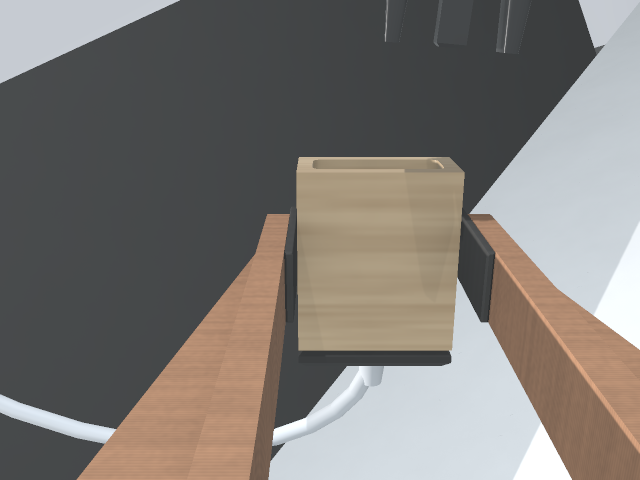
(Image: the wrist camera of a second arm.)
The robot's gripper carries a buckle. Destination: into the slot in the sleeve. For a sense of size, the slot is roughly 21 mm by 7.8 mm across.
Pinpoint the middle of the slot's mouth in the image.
(377, 164)
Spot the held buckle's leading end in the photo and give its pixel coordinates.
(448, 47)
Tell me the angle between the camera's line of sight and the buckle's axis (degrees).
89.5°
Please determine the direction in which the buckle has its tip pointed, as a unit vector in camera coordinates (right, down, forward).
[-0.09, 0.95, 0.31]
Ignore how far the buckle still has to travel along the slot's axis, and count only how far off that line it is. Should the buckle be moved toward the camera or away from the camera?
away from the camera
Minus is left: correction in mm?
-10.0 mm
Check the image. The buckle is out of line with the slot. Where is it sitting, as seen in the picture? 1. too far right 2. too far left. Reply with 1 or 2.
1
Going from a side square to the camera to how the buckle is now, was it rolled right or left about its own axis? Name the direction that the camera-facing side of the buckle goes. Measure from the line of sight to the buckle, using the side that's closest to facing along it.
Right
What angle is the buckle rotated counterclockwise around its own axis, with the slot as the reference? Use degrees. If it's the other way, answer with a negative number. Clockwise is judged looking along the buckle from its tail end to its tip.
-6.0
